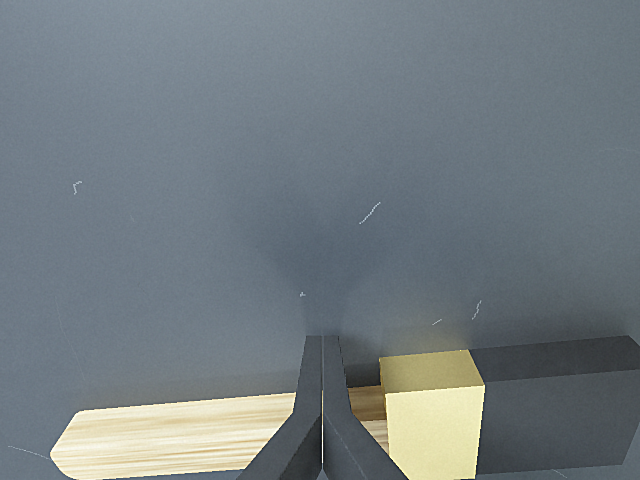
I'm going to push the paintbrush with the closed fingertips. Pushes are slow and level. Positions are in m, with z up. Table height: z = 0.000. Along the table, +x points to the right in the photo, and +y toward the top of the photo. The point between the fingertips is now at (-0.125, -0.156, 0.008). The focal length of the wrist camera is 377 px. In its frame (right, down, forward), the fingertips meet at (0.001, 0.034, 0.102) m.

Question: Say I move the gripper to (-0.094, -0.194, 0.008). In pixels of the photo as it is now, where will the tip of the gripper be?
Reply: (419, 452)

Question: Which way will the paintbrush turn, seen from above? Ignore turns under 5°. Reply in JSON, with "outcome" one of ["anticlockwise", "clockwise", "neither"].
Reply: {"outcome": "neither"}
